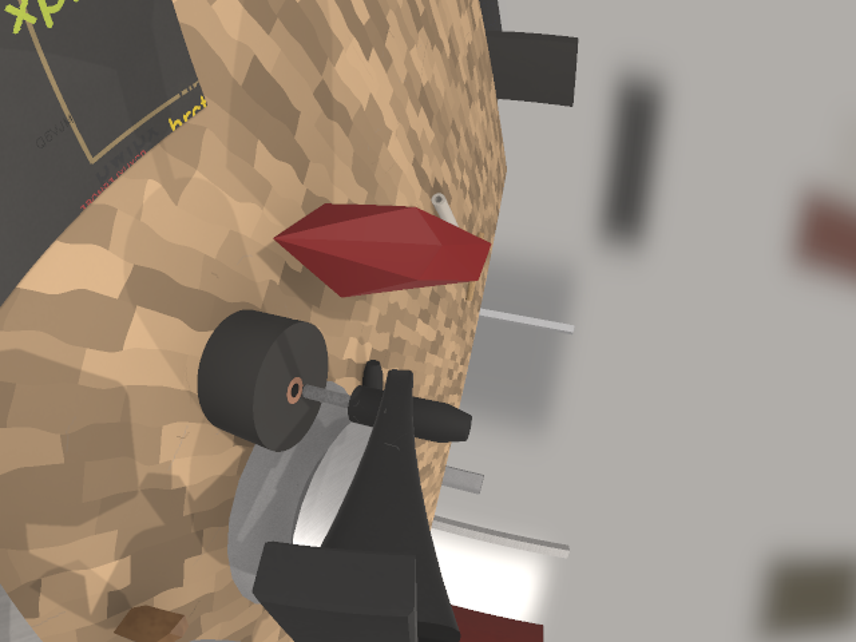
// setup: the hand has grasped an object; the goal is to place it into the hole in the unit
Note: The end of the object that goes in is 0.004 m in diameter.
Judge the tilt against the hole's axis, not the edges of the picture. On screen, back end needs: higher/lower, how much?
Lower, 2°
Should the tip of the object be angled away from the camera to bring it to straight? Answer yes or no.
no
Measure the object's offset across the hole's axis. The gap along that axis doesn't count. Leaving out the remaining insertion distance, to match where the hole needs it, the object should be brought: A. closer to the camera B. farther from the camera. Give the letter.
A
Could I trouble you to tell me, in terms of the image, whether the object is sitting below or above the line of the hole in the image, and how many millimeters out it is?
Above, 0.8 mm
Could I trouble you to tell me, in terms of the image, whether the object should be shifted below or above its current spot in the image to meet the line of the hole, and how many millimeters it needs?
Below, 0.8 mm
